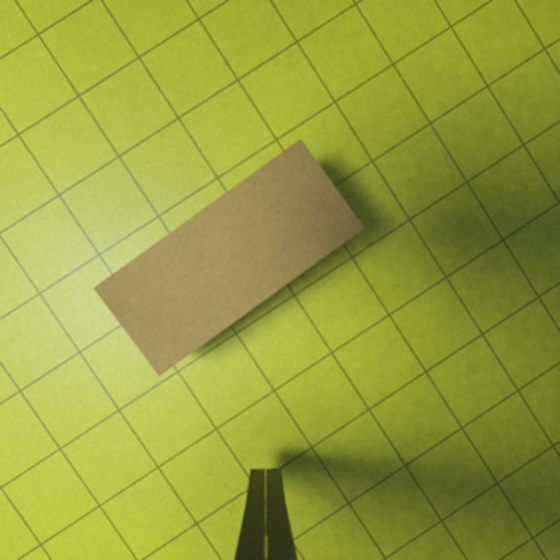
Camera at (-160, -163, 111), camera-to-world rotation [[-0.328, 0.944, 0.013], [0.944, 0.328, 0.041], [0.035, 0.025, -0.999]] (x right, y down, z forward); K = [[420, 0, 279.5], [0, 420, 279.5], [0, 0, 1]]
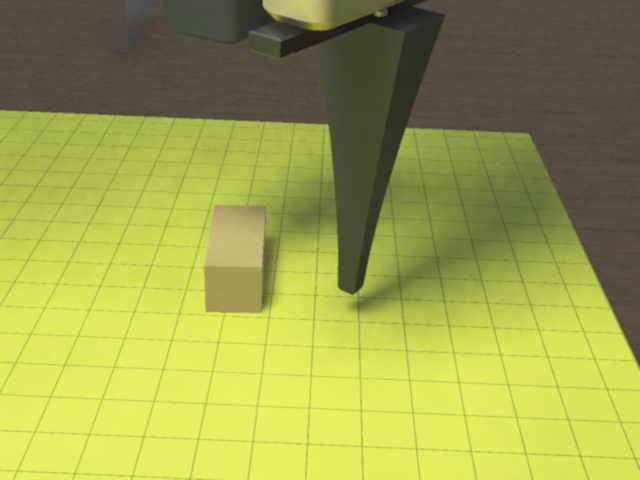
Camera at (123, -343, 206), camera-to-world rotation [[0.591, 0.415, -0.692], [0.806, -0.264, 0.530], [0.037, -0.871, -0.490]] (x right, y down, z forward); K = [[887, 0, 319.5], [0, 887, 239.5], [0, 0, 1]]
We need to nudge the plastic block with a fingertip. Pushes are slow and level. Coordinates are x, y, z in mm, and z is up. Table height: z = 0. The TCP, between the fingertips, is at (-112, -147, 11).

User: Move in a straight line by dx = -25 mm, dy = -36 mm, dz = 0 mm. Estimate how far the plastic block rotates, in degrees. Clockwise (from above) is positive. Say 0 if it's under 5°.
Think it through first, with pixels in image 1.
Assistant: The push goes from (265, 481) to (156, 335).
In image 1, it goes mostly up.
The center of mass is at (233, 258).
The push's line passes left of the center of mass.
Pushing up, left of the center of mass, turns it clockwise.
Answer: 19

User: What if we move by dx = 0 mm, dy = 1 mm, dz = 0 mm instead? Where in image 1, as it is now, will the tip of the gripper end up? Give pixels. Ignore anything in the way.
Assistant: (270, 482)
